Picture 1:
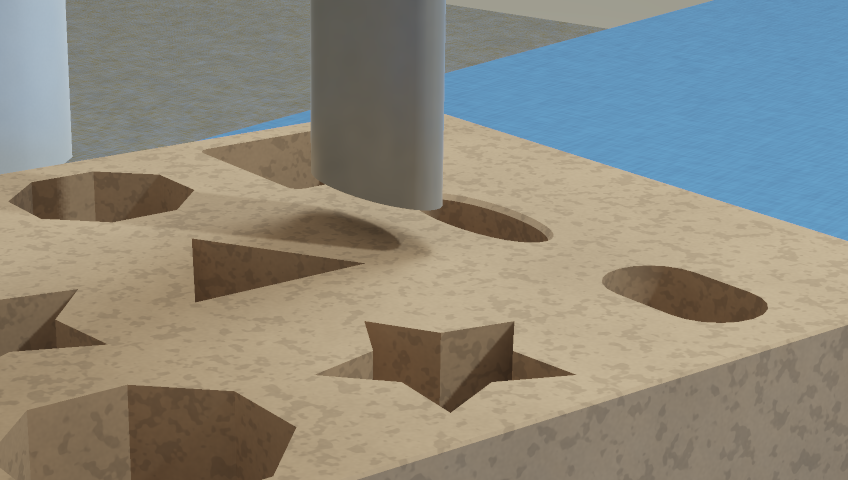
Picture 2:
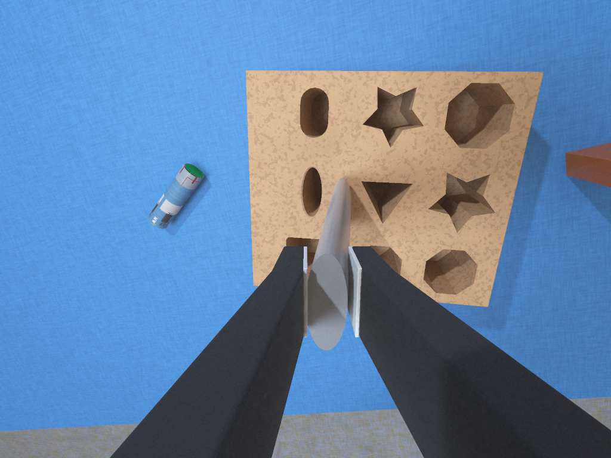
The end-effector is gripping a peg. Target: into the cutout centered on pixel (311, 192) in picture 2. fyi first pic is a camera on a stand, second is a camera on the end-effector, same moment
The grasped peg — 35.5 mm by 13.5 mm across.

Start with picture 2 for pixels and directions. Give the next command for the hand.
Move the peg 21.5 mm left and 5.1 mm toward the top of the picture. Then guide it straight in.
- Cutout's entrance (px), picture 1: (479, 216)
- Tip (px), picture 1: (374, 187)
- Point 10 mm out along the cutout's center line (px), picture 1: (480, 166)
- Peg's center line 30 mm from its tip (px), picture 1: (375, 26)
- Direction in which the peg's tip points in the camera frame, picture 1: [-0.01, 0.95, 0.31]
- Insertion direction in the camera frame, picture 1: [-0.01, 0.95, 0.31]
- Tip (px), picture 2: (341, 203)
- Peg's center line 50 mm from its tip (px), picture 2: (337, 226)
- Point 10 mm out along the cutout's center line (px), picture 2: (310, 196)
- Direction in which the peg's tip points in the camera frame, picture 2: [0.14, -0.32, 0.94]
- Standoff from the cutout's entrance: 8.4 mm
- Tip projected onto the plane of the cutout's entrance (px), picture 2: (341, 200)
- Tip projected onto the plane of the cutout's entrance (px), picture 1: (374, 230)
